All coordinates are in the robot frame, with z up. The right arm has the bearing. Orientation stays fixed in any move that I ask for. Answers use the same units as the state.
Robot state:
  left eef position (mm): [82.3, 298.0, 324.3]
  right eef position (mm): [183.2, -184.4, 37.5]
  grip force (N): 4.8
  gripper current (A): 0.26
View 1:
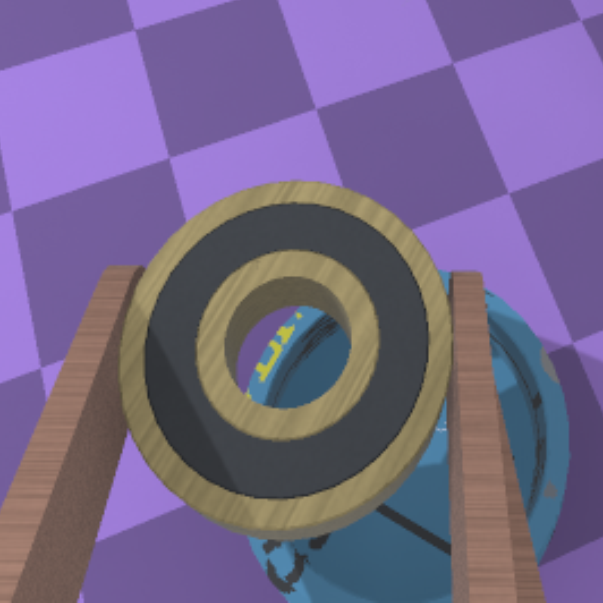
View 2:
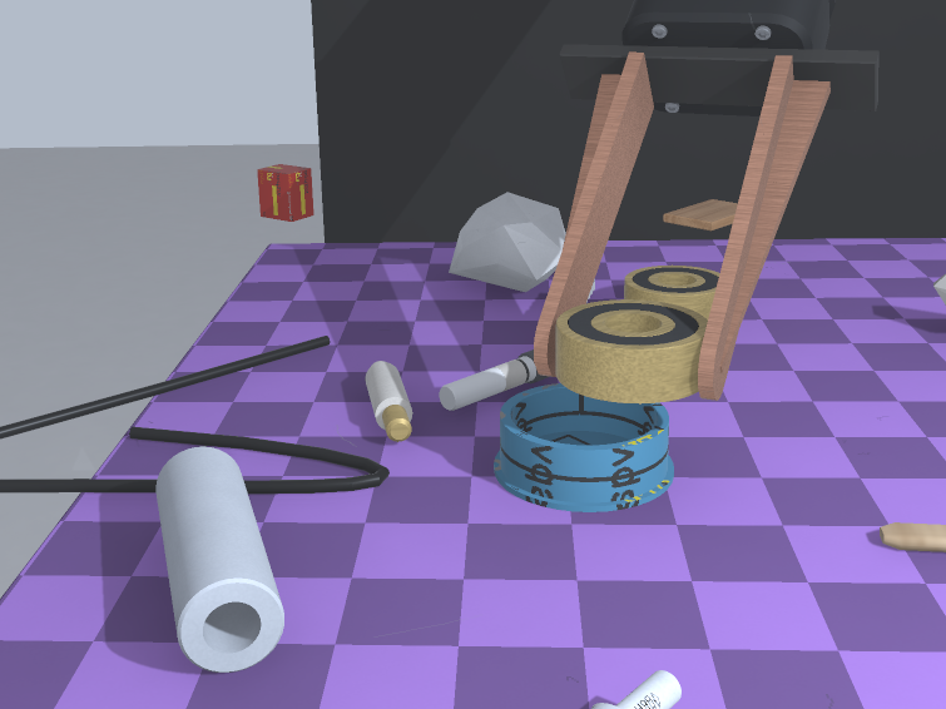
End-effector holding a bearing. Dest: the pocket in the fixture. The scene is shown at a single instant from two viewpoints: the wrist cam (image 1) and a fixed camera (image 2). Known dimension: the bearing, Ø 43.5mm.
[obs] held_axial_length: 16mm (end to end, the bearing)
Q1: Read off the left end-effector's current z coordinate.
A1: 324.3
